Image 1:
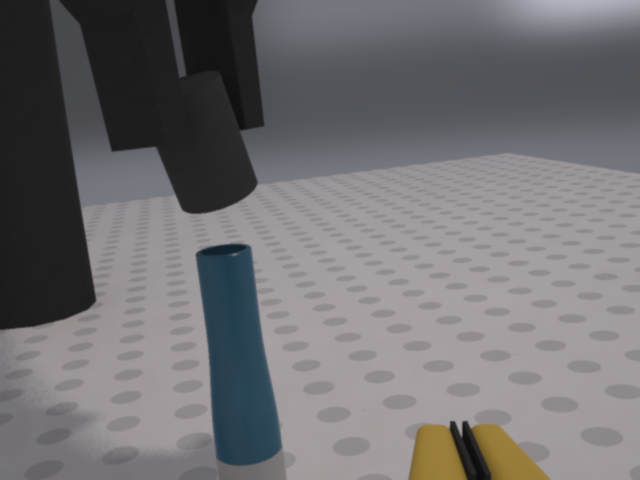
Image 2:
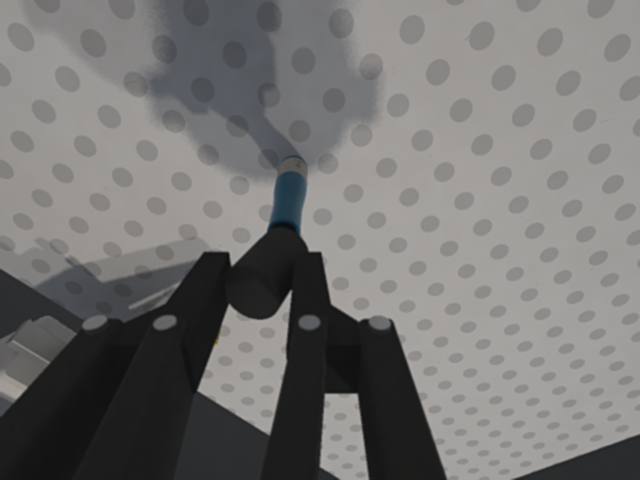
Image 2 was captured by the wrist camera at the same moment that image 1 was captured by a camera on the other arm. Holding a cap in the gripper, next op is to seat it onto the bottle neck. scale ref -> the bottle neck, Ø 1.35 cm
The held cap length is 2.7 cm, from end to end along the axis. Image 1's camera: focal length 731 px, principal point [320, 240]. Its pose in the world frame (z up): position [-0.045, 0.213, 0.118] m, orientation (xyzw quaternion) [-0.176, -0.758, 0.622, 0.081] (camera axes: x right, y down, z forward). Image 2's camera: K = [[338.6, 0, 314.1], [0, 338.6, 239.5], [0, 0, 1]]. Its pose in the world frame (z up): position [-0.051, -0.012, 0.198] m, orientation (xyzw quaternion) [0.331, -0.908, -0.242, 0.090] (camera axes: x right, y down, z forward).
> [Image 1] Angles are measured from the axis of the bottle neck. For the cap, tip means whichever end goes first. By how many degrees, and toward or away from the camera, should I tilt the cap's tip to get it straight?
12.7 degrees, toward the camera.
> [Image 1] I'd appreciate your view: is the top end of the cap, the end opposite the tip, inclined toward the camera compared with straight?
Yes
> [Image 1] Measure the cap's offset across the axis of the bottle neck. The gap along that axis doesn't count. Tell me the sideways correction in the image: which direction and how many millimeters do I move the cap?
Left, 0.8 mm
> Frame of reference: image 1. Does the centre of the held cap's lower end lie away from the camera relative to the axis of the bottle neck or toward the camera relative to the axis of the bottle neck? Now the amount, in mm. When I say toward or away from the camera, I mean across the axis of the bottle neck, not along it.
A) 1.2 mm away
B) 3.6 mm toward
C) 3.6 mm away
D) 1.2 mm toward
A
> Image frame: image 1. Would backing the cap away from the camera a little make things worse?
Yes
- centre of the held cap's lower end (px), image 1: [219, 194]
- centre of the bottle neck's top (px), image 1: [223, 249]
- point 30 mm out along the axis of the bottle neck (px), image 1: [207, 123]
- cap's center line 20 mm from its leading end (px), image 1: [189, 116]
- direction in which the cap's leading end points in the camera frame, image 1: [0.28, 0.86, 0.44]
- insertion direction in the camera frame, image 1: [0.10, 0.97, 0.21]
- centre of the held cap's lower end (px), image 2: [284, 251]
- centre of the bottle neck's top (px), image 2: [283, 234]
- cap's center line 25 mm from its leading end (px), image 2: [253, 290]
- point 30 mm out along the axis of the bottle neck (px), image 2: [276, 279]
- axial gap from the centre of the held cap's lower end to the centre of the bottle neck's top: 13.1 mm
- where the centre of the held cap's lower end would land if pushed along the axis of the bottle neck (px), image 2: [287, 233]
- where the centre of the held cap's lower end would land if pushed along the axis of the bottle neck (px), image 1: [226, 248]
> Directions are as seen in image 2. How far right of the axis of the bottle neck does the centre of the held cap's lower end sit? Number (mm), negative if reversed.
1.4
